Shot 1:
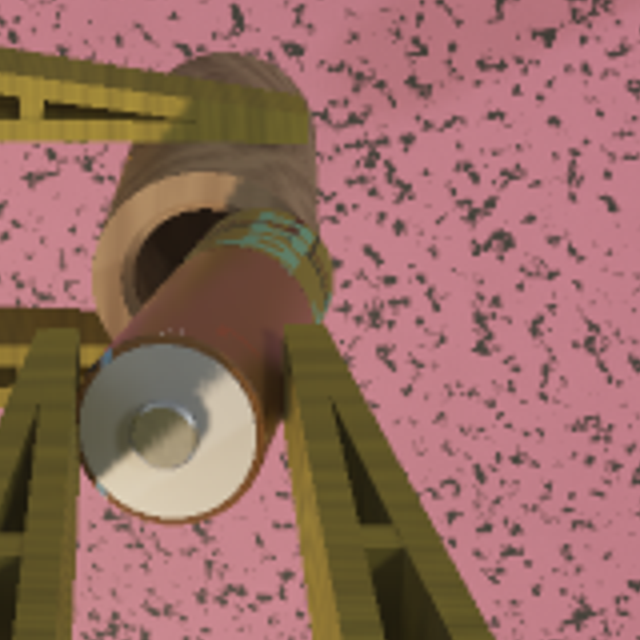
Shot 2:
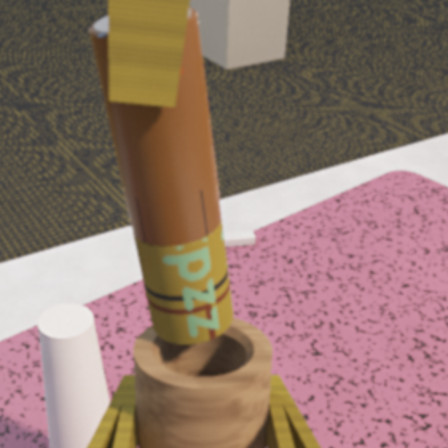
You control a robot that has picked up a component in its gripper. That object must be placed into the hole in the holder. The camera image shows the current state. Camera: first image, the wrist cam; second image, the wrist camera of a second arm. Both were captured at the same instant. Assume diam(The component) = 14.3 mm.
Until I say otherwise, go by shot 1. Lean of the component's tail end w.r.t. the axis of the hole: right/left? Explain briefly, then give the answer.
Tip at [263, 277]
50 mm back along its center line: [166, 432]
If it were straight, that would be at [249, 527]
The difference has a component of 92.3 px left
At about 14.0 px/mm, that's 92.3 / 14.0 = 6.6 mm
Its tail end leans asin(6.6 / 50) = 8° that way, so its tip points right
=> left
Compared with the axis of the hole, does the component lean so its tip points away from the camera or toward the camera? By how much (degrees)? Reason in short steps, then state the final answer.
Tip at [263, 277]
50 mm back along its center line: [166, 432]
If it were straight, that would be at [249, 527]
The difference has a component of 79.8 px toward the camera
At about 12.55 px/mm, that's 79.8 / 12.55 = 6.4 mm
Its tail end leans asin(6.4 / 50) = 7° that way, so its tip points away from the camera
=> away, 7°
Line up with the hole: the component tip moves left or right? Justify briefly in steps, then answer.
Tip at [263, 277], hole at [205, 282]
Gap along the axis ≈ 2.0 mm
Pushed straight in, it lands at [264, 270]
Its miss has a component of 56.9 px right
Scale that way ≈ 9.88 px/mm
Offset = 56.9 / 9.88 = 5.8 mm
=> left
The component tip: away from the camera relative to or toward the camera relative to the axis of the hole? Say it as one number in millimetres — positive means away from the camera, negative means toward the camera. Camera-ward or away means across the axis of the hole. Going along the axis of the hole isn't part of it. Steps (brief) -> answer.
Shot 1: tip at [263, 277], hole at [205, 282]
Shot 2: tip at [192, 319], hole at [202, 347]
Let g be the gap along the axis, d the offset away from shot 1's camera, and s the offset to the right in shot 1
s ≈ 5.8 mm
In shot 1 it looks -1.3 mm out along the axis: 0.36 g + 0.93 d - 0.04 s = -1.3
In shot 2 it looks 4.8 mm out along the axis: 0.84 g - 0.01 d + 0.54 s = 4.8
Solving: g = 2.0 mm, d = -1.9 mm
=> -1.9
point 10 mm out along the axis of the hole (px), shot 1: [200, 319]
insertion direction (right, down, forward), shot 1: [0.08, -0.30, 0.95]
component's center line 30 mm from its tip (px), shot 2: [166, 160]
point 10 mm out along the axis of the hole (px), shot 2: [203, 295]
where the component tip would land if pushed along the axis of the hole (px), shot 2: [192, 329]
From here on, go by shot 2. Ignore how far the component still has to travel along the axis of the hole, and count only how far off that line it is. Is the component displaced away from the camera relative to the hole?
Yes
